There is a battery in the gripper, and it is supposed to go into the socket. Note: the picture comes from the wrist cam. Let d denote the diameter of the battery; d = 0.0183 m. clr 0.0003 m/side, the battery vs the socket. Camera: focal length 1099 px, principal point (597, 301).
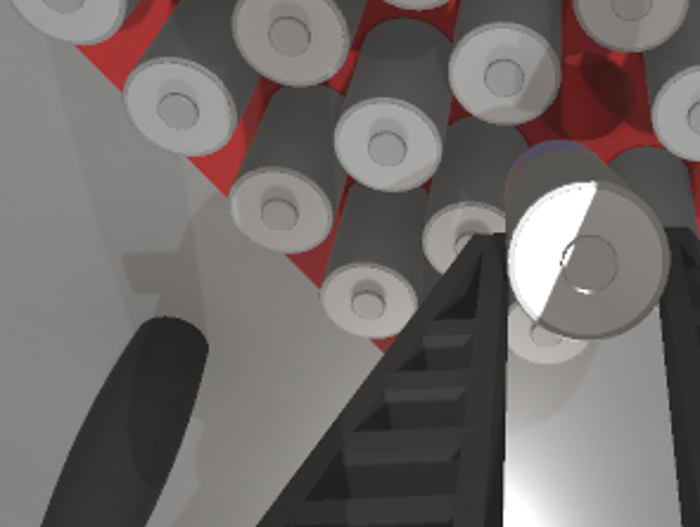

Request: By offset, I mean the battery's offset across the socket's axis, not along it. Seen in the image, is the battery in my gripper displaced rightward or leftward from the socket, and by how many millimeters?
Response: Leftward, 4.4 mm

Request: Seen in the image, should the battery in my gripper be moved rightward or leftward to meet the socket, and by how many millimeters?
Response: Rightward, 4.4 mm

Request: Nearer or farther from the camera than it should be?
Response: nearer

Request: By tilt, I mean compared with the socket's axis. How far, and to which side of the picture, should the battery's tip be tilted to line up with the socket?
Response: 4° to the right

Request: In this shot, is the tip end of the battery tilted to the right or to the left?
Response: It's tilted to the left.

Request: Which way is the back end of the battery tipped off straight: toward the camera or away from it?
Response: The back end is tipped toward the camera.

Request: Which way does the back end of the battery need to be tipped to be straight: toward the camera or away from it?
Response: The back end needs to be tipped away from the camera.

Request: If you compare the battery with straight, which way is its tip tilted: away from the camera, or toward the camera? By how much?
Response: Away from the camera, 26 degrees
